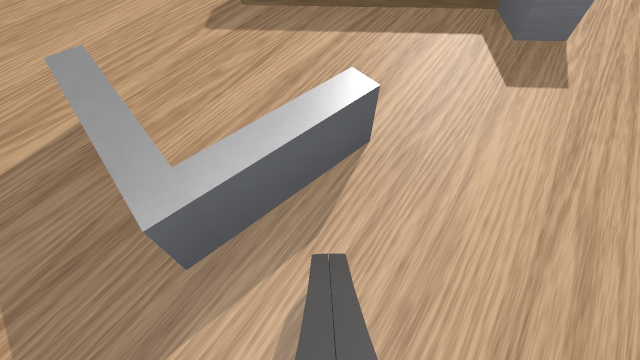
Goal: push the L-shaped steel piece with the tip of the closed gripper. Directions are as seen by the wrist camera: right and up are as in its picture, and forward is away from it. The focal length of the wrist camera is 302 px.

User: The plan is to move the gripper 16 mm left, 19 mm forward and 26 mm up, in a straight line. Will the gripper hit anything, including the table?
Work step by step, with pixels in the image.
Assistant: Path of the gripper's tip: (328, 261) to (287, 180)
Height above the table: 7 mm to 7 mm
After 28 mm, a finger hits the L-shaped steel piece at (282, 187).
Answer: Yes

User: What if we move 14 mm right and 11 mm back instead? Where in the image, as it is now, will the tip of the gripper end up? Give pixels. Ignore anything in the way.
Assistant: (376, 271)

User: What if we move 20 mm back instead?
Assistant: (330, 281)
